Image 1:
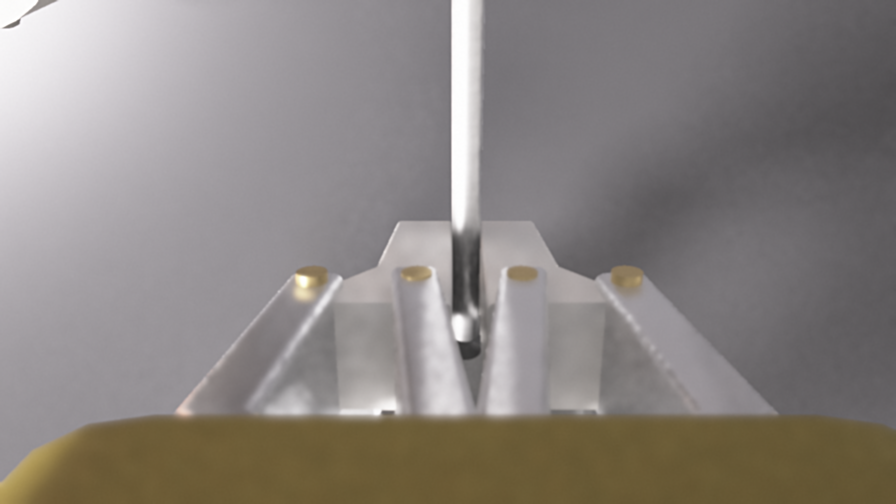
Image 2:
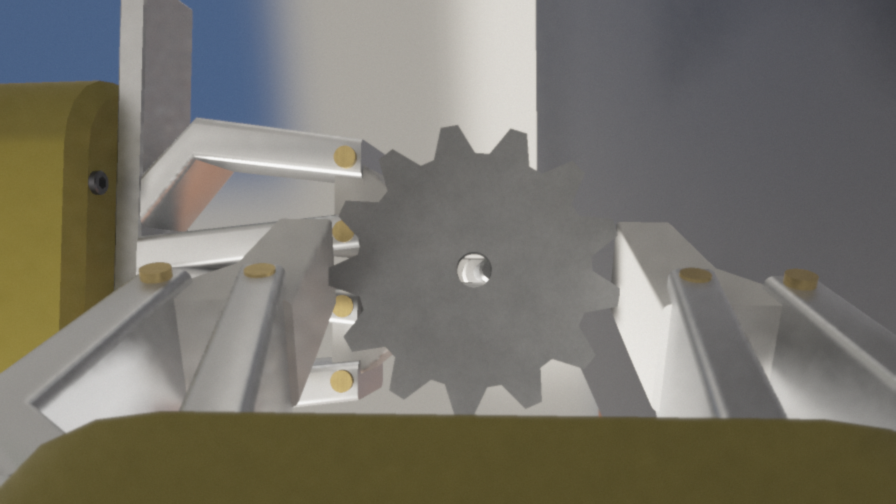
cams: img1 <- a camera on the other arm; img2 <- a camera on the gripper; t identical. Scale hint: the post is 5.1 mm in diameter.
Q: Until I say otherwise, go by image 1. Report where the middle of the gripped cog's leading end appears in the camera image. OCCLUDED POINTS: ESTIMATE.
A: (464, 350)
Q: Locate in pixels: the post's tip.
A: (465, 335)
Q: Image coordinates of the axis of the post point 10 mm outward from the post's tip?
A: (464, 377)
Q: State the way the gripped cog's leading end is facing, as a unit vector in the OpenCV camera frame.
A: [-0.02, -0.88, -0.47]
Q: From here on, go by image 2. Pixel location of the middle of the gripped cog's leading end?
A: (474, 270)
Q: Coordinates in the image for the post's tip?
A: (492, 269)
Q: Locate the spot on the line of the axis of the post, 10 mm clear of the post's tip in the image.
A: (494, 269)
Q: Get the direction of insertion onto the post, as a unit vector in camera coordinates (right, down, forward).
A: [0.01, 0.03, 1.00]
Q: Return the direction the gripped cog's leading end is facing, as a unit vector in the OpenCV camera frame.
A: [0.03, 0.05, 1.00]
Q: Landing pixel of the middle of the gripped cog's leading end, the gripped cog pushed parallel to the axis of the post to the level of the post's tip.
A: (474, 271)
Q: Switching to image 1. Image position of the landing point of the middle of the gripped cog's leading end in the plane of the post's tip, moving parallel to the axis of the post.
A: (464, 346)
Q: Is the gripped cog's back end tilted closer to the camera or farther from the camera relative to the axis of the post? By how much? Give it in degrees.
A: 1 deg closer
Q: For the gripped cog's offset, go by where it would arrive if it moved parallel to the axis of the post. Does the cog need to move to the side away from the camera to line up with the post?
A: Yes
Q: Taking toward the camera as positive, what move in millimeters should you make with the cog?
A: -3.5 mm
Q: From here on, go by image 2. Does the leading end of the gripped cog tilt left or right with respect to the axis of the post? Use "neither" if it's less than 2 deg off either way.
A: neither
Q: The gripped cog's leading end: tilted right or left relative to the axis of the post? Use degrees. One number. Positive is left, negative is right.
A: -1
